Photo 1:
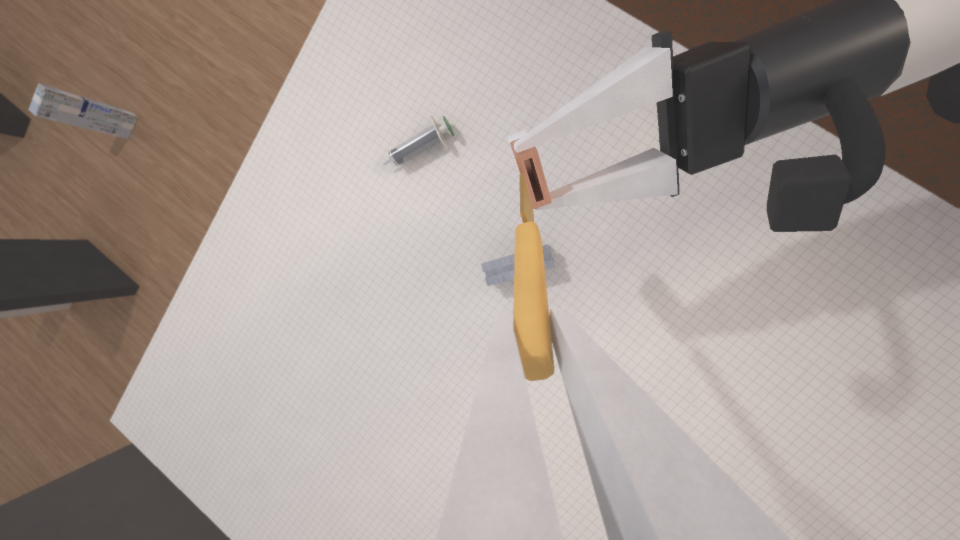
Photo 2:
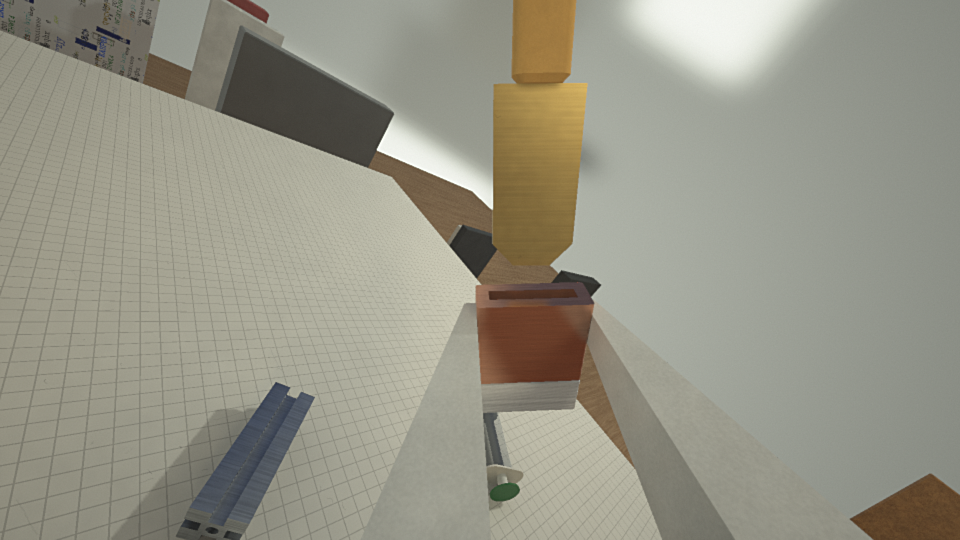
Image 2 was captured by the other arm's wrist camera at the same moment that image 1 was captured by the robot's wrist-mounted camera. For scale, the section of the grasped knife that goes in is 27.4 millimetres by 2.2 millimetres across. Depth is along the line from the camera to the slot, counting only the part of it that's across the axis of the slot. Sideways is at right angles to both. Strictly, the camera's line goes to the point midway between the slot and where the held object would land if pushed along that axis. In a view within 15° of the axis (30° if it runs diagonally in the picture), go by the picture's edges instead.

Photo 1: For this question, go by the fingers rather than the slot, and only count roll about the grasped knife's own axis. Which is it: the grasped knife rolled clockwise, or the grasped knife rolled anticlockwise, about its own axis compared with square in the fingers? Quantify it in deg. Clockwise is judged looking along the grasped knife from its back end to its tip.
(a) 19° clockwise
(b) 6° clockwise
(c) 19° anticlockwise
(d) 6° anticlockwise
c
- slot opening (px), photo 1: [534, 180]
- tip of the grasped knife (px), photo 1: [526, 188]
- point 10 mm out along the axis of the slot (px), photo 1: [536, 186]
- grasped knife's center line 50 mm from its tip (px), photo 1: [528, 227]
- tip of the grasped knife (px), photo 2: [531, 264]
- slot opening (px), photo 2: [532, 294]
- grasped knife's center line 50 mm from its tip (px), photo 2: [538, 110]
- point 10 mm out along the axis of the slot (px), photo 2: [534, 269]
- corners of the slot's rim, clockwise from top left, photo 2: [488, 291], [573, 288], [578, 297], [489, 299]
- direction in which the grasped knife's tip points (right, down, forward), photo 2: [0.01, 0.93, 0.37]
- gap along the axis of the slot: 8.2 mm
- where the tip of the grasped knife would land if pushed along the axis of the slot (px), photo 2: [529, 284]
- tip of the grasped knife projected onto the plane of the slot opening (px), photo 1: [524, 184]
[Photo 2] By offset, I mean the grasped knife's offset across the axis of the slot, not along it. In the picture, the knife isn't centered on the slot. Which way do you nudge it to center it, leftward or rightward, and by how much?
Rightward, 1.3 mm
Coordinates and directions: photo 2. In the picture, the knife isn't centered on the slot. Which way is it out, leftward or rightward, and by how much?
Leftward, 1.3 mm
